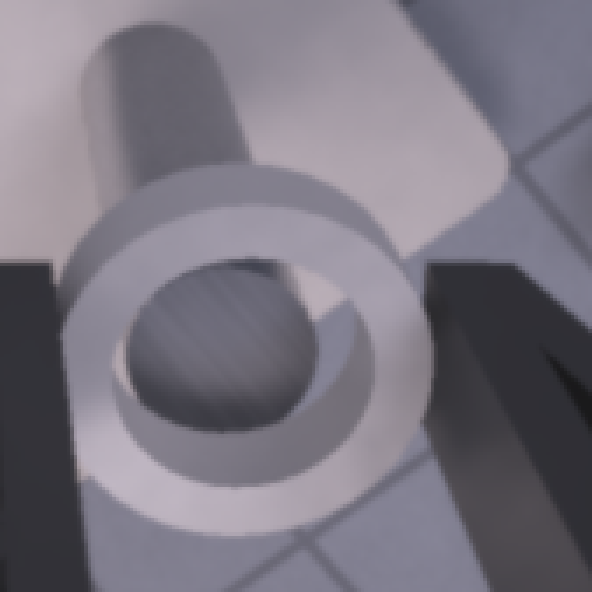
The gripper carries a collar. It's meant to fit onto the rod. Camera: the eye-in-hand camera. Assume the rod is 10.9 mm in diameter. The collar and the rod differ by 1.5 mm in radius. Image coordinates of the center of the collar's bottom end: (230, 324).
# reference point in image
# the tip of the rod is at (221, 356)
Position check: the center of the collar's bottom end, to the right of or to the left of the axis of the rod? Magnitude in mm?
0.9 mm right

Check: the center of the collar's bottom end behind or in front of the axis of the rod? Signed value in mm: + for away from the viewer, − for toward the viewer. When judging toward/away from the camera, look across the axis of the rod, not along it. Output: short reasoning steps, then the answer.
Leading end at (230, 324), rod at (221, 356)
Gap along the axis ≈ 2.7 mm
Pushed straight on, it lands at (223, 302)
Its miss has a component of 51.5 px toward the viewer
Scale that way ≈ 16.03 px/mm
Offset = 51.5 / 16.03 = 3.2 mm
=> -3.2

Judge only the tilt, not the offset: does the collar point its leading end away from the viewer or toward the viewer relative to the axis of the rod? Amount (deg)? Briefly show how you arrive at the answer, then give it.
If it were straight, the collar would be seen about 28° from end-on
It's seen about 31° from end-on
Its tail end leans 31 - 28 = 3° away from the viewer, so its leading end points toward the viewer
=> 3° toward

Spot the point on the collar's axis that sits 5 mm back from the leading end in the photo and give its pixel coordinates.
(243, 373)

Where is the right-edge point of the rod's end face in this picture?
(315, 332)

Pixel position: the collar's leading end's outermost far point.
(270, 473)

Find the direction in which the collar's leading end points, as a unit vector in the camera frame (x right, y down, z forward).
[0.00, -0.33, 0.94]
